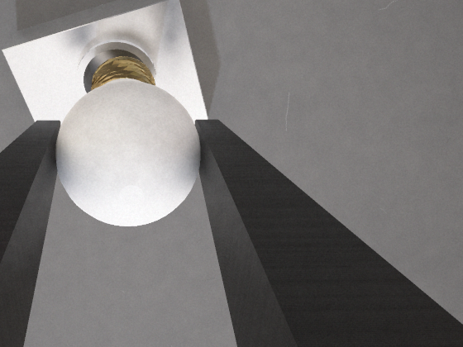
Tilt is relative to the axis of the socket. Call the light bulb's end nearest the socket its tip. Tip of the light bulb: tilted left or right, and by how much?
Left by 2°
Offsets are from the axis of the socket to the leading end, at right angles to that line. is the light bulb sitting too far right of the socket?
yes
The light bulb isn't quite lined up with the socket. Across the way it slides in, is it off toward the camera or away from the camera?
away
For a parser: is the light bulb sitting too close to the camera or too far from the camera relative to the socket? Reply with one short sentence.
It is too far from the camera.
